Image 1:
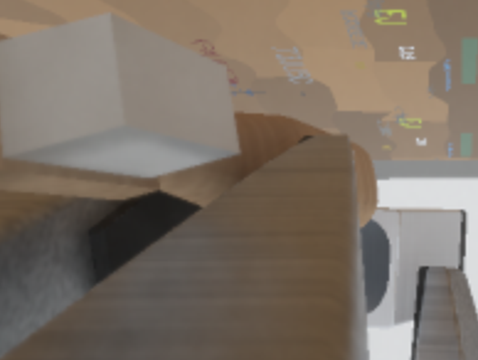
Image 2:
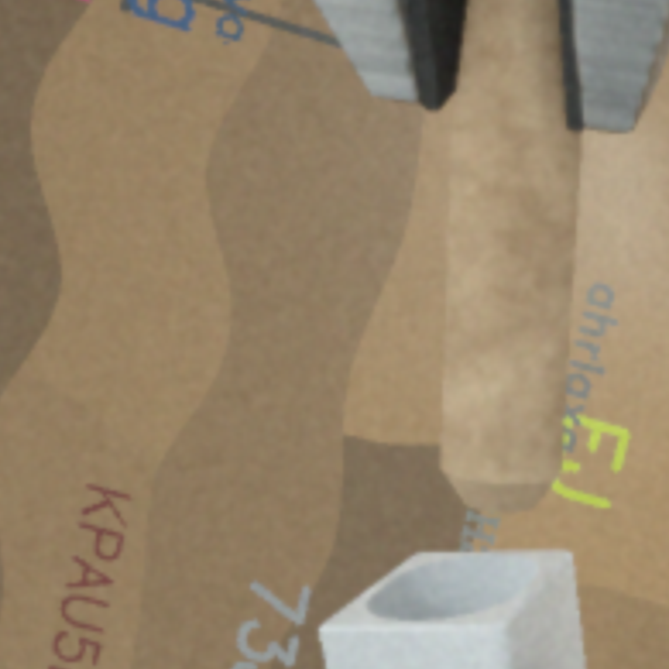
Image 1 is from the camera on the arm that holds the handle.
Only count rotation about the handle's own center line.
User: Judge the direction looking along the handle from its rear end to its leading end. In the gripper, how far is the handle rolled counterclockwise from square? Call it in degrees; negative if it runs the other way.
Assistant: +14.3
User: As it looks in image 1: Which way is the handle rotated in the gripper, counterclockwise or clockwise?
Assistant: counterclockwise
